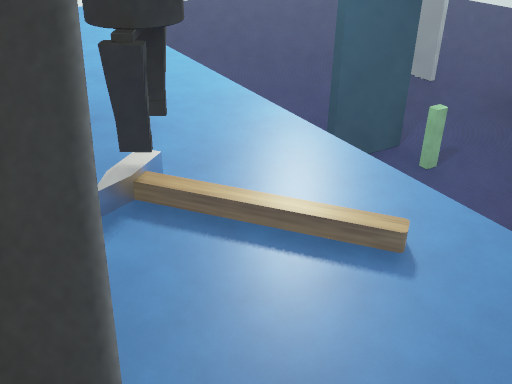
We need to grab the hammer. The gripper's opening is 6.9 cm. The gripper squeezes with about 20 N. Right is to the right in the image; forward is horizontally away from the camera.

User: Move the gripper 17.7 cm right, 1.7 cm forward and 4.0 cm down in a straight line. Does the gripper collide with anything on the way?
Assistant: No.
